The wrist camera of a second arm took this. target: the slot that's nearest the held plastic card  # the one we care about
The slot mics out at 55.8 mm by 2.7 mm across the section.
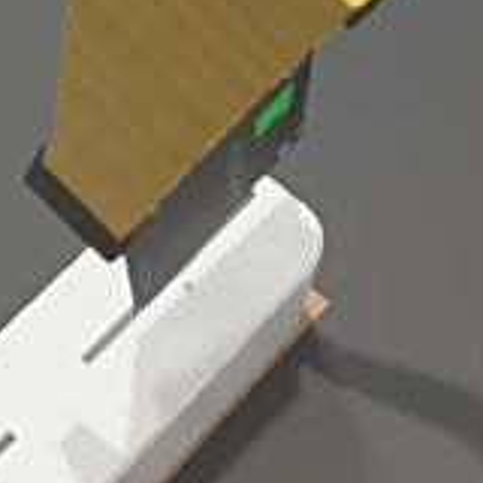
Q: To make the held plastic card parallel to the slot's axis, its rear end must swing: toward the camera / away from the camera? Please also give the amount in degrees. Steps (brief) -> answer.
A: Tip at (221, 221)
30 mm back along its center line: (220, 161)
If it were straight, that would be at (235, 145)
The difference has a component of 18.0 px toward the camera
At about 4.47 px/mm, that's 18.0 / 4.47 = 4.0 mm
Its rear end leans asin(4.0 / 30) = 8° that way, so its tip points away from the camera
Answer: away, 8°

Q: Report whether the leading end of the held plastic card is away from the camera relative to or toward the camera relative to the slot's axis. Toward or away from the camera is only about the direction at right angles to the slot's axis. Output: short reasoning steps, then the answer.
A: Tip at (221, 221), slot at (172, 273)
Gap along the axis ≈ 12.3 mm
Pushed straight in, it lands at (216, 249)
Its miss has a component of 31.2 px away from the camera
Scale that way ≈ 4.09 px/mm
Offset = 31.2 / 4.09 = 7.6 mm
Answer: away
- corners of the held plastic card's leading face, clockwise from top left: (296, 135), (299, 138), (142, 311), (139, 308)
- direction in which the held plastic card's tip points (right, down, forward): [-0.05, 0.31, 0.95]
